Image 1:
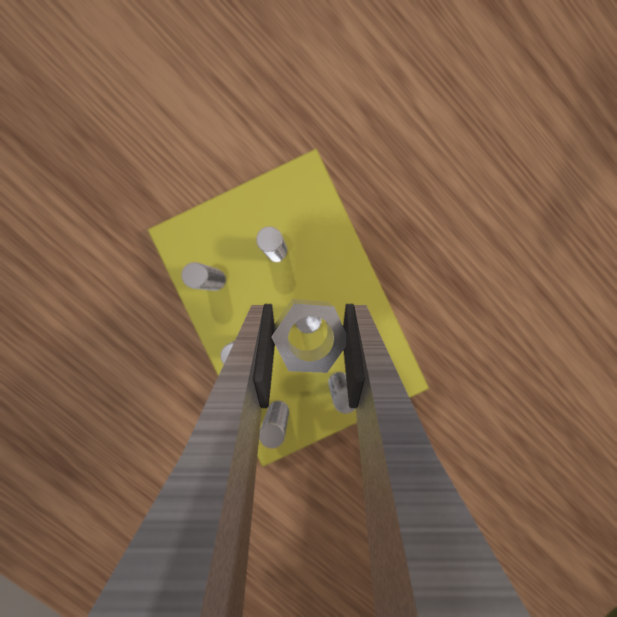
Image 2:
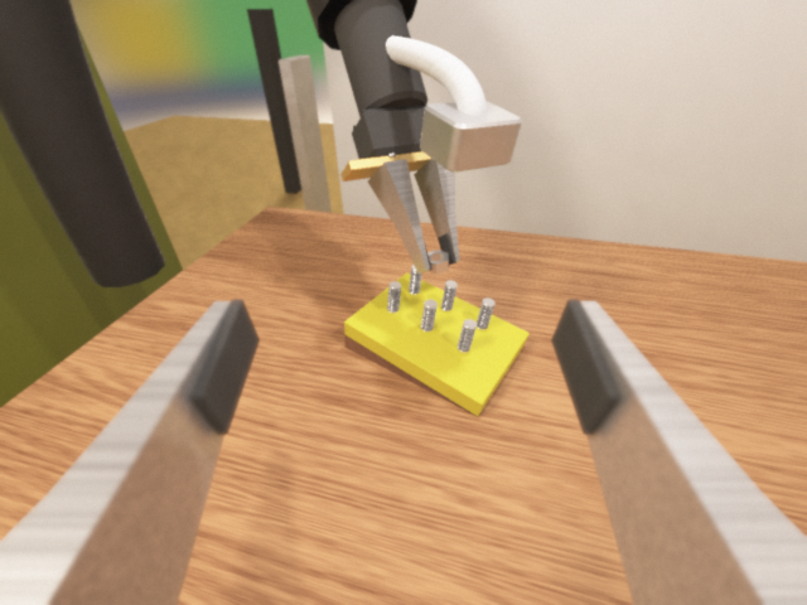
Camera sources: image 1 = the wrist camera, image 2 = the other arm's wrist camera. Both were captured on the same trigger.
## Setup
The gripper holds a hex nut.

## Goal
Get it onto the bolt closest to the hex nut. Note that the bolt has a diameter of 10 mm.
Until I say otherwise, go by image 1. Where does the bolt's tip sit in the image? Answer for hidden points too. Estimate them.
(307, 320)
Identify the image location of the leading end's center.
(307, 330)
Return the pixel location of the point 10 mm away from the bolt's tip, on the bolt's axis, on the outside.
(307, 322)
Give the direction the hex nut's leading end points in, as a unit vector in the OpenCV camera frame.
[-0.12, -0.15, 0.98]
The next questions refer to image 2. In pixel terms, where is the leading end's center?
(437, 267)
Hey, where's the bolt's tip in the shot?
(431, 303)
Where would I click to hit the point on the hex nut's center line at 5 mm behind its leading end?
(436, 261)
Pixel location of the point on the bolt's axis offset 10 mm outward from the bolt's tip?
(432, 293)
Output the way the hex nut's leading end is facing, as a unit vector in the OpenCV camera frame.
[0.08, 0.78, 0.62]
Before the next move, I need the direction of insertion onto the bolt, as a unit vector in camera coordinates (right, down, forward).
[-0.08, 0.75, 0.66]
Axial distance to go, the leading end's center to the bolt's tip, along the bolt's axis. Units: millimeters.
33 mm
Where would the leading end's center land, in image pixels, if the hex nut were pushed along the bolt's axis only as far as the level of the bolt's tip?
(430, 303)
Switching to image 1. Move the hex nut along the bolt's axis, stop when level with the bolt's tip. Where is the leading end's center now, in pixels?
(307, 321)
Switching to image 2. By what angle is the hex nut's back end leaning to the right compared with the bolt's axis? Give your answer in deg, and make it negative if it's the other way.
-10.0
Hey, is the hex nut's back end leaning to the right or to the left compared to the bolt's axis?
left
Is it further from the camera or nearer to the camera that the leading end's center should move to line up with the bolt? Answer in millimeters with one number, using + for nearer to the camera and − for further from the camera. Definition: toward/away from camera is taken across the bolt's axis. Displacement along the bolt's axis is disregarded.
0
